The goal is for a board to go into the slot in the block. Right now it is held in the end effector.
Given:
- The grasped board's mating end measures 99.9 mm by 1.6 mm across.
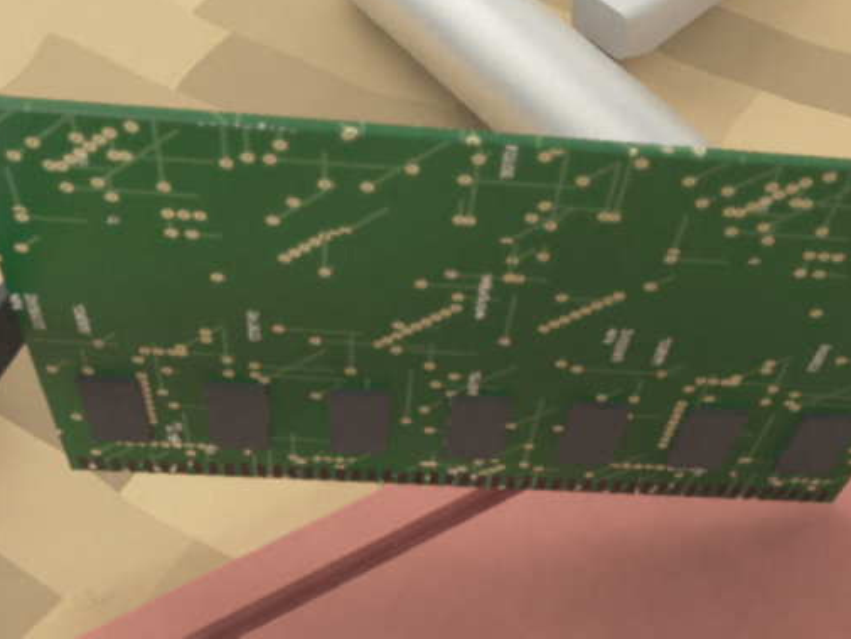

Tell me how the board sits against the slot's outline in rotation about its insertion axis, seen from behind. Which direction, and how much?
Clockwise, 28 degrees
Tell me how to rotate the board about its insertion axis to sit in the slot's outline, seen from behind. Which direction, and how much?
Counterclockwise, 28 degrees
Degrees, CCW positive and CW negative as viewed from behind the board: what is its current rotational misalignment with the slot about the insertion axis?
-28°
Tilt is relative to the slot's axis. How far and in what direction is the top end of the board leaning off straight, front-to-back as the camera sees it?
2° away from the camera
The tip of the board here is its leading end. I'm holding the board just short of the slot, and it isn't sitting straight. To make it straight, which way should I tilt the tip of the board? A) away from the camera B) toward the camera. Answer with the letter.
A
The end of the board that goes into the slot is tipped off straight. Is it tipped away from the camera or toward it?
toward
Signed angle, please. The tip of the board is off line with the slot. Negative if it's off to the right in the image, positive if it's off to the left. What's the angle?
7°
